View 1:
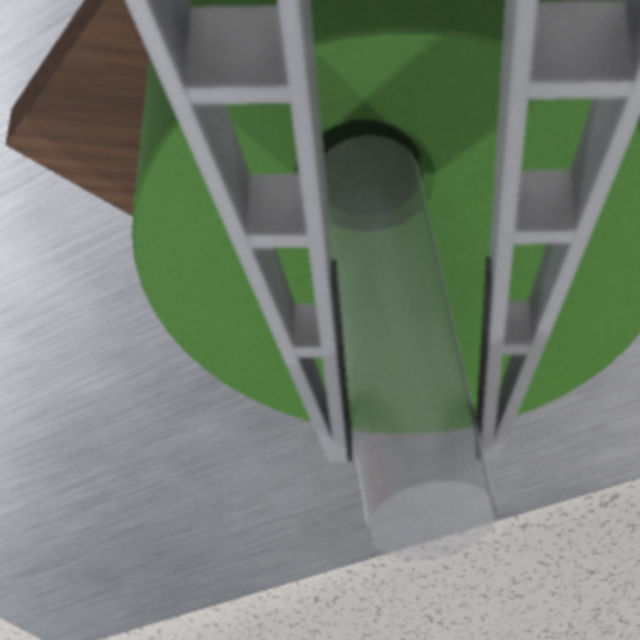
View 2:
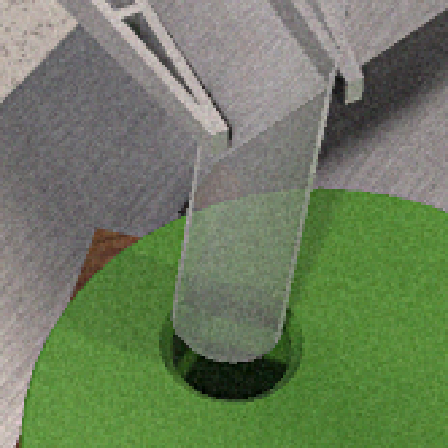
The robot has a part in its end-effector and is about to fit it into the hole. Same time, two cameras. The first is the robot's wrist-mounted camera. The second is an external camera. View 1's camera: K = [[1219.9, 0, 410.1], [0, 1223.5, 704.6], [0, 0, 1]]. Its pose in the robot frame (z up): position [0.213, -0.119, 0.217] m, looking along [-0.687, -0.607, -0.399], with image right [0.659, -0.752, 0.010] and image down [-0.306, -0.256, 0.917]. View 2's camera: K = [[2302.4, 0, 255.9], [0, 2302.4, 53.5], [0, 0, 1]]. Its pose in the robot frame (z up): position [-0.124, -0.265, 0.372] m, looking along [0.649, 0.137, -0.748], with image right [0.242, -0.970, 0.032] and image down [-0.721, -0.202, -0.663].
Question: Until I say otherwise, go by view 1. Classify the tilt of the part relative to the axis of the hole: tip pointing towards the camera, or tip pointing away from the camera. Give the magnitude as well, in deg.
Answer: Away, 4 deg
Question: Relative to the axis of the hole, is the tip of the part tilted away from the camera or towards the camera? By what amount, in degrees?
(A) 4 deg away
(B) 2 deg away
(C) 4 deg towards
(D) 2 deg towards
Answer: A
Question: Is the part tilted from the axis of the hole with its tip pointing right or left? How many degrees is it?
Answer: Left, 8 deg
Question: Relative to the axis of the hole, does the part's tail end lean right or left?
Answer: Right
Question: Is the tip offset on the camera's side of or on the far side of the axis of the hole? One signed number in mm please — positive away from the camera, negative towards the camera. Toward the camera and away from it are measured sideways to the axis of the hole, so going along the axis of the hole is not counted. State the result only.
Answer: -2.1
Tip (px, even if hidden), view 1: x=364, y=180
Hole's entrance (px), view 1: x=365, y=178
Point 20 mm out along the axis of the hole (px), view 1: x=364, y=268
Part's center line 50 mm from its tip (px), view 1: x=409, y=407
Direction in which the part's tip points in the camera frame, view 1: [-0.15, -0.88, 0.45]
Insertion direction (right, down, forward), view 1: [-0.01, -0.92, 0.40]
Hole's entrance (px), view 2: x=231, y=342
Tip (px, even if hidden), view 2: x=226, y=323
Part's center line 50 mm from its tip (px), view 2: x=266, y=105
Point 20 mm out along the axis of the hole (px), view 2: x=234, y=271
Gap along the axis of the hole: 2.8 mm
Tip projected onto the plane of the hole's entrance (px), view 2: x=226, y=333
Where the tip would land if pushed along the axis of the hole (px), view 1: x=364, y=168
